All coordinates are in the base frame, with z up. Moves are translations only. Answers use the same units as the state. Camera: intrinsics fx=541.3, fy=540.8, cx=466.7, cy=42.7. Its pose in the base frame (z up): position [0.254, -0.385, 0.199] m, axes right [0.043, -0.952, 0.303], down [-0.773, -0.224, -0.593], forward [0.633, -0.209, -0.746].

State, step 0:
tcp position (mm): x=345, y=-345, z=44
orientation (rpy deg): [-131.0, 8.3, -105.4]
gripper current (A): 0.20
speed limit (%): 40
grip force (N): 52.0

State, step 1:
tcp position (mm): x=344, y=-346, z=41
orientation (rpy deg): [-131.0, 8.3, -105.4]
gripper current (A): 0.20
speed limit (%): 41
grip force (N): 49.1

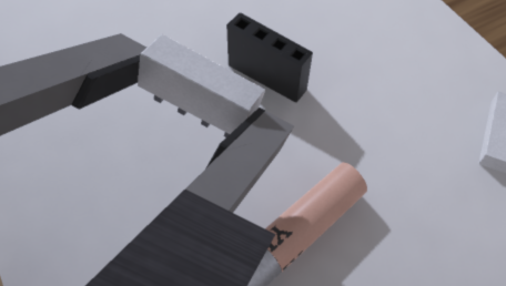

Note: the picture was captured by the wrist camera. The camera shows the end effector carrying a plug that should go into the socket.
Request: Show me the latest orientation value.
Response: [-131.0, 8.3, -105.4]
